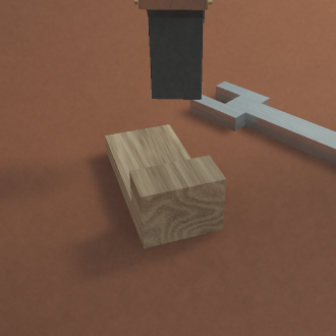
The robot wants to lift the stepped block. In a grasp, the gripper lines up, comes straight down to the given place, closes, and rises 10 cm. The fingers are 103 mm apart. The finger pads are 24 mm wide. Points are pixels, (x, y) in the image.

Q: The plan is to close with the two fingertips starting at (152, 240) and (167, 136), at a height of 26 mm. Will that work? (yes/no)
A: yes
